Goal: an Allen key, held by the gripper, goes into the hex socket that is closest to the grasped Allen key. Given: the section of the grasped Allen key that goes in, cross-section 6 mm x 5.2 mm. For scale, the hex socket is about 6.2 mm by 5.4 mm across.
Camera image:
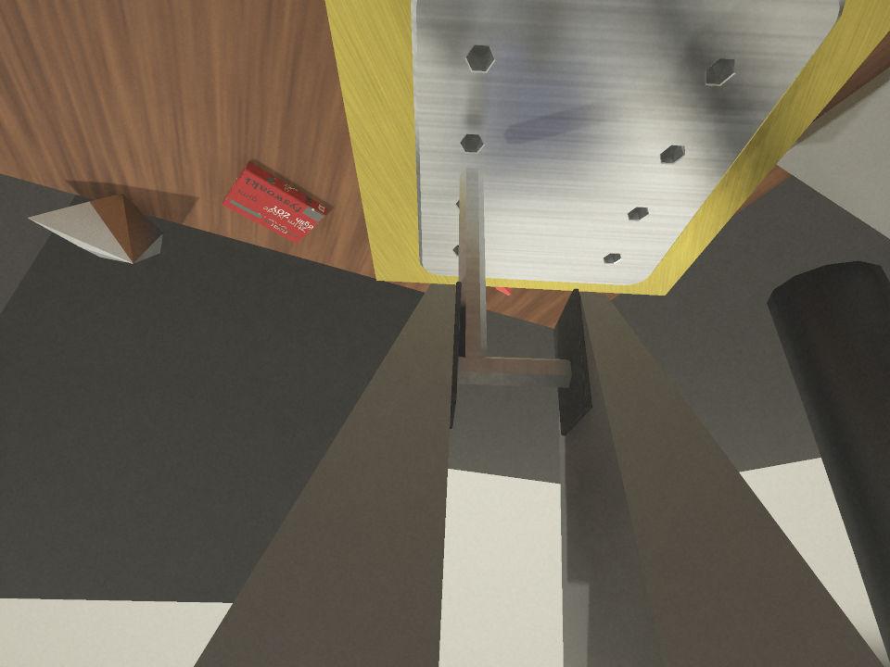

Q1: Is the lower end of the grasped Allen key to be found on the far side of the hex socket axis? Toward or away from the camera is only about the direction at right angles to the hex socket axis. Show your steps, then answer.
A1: Tip at [471, 175], hex socket at [471, 144]
Gap along the axis ≈ 10.8 mm
Pushed straight in, it lands at [472, 147]
Its miss has a component of 2.9 px away from the camera
Scale that way ≈ 3.27 px/mm
Offset = 2.9 / 3.27 = 0.9 mm
Final answer: Yes

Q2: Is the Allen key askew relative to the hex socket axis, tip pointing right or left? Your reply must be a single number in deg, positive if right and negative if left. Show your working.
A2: Tip at [471, 175]
50 mm back along its center line: [472, 354]
If it were straight, that would be at [468, 352]
The difference has a component of 4.1 px right
At about 5.05 px/mm, that's 4.1 / 5.05 = 0.8 mm
Its tail end leans asin(0.8 / 50) = 1° that way, so its tip points left
Final answer: -1

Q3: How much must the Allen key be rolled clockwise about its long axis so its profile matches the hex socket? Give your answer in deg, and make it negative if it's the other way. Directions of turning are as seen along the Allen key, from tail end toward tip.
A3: 0

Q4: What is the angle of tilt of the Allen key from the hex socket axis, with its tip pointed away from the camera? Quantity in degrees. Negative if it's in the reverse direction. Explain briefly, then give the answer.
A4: If it were straight, the Allen key would be seen about 41° from end-on
It's seen about 42° from end-on
Its tail end leans 42 - 41 = 1° away from the camera, so its tip points towards the camera
Final answer: -1

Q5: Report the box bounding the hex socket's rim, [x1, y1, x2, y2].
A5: [460, 134, 483, 153]

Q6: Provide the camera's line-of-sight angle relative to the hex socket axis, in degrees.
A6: 37°

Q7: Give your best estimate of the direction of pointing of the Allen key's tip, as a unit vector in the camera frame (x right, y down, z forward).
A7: [0.03, -0.88, 0.47]
